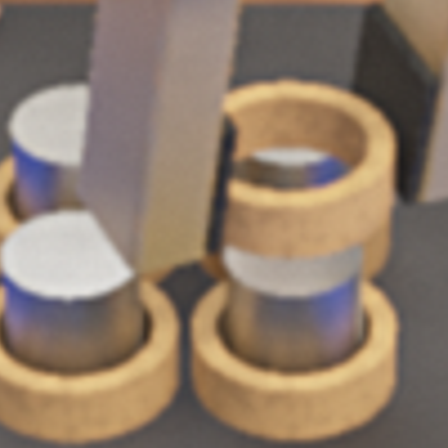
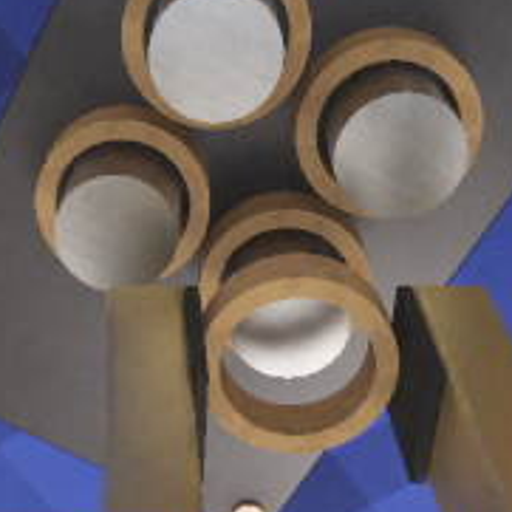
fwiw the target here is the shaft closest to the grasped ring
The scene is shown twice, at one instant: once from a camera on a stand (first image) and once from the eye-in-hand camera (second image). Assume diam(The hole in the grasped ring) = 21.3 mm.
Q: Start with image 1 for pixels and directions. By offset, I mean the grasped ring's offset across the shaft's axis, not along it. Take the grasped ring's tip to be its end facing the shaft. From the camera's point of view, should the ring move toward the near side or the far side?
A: Toward the near side.
